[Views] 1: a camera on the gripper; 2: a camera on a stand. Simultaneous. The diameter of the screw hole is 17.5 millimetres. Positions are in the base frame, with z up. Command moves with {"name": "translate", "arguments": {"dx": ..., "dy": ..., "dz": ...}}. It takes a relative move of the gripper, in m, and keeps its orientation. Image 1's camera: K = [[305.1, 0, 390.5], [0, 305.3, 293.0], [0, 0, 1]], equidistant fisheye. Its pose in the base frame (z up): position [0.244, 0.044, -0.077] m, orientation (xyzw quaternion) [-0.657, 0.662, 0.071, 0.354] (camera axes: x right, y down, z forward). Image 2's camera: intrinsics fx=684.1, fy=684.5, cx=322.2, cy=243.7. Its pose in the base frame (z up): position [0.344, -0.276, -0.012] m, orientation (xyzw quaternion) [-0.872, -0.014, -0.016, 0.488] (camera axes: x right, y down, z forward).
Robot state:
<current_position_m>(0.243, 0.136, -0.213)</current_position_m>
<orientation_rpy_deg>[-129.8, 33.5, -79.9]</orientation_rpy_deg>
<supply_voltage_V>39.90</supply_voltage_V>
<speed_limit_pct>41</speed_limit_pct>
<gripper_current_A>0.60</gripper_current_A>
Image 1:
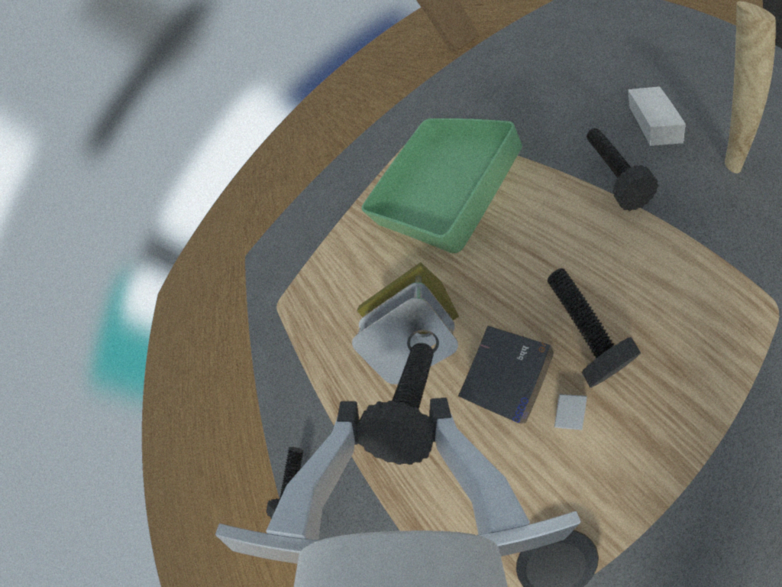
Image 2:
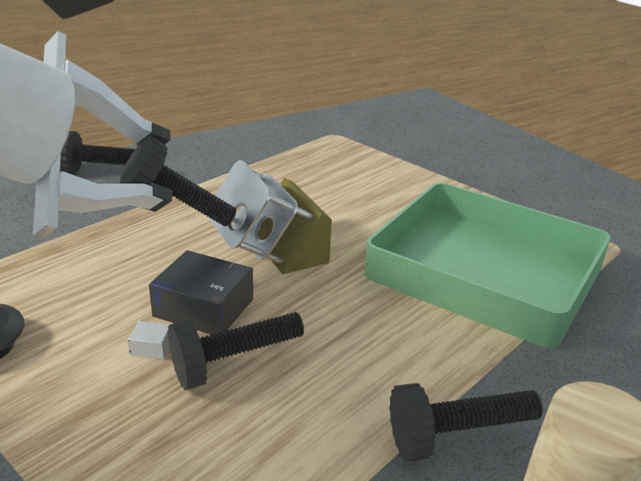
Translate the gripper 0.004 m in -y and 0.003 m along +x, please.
{"name": "translate", "arguments": {"dx": 0.003, "dy": -0.004, "dz": 0.000}}
